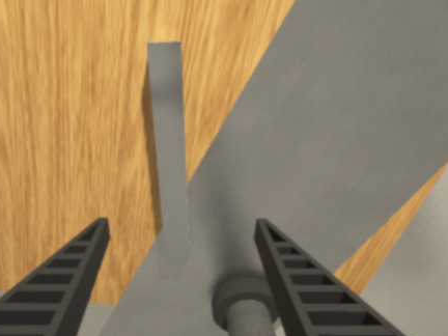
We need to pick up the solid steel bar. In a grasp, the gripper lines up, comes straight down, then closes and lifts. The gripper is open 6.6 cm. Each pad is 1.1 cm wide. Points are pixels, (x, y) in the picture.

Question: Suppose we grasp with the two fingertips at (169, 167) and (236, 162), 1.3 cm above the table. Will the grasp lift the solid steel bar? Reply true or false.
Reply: false
